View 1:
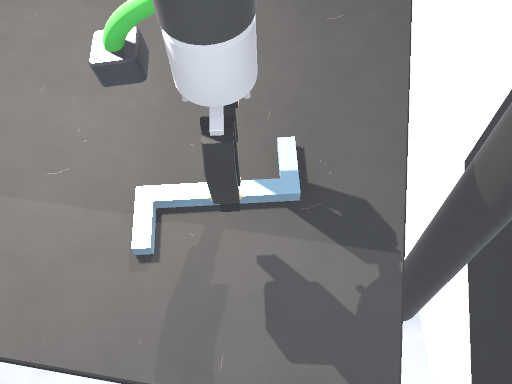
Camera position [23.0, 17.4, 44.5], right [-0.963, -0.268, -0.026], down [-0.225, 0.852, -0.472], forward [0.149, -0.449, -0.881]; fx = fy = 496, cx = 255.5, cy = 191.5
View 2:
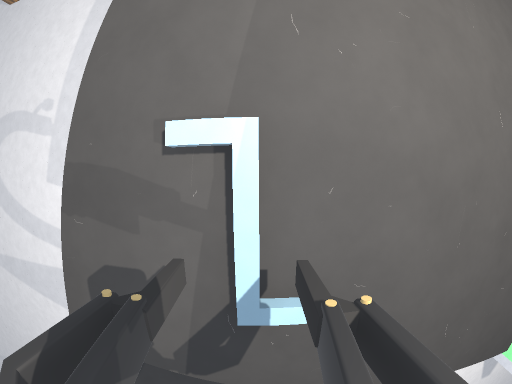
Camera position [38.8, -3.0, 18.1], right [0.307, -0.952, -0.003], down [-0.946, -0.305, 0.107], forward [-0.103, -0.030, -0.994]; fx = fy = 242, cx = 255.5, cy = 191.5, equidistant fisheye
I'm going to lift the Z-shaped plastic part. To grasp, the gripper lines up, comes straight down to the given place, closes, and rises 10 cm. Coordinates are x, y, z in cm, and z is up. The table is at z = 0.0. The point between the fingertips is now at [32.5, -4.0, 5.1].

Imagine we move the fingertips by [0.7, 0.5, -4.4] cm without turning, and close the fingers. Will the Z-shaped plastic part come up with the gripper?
Yes.
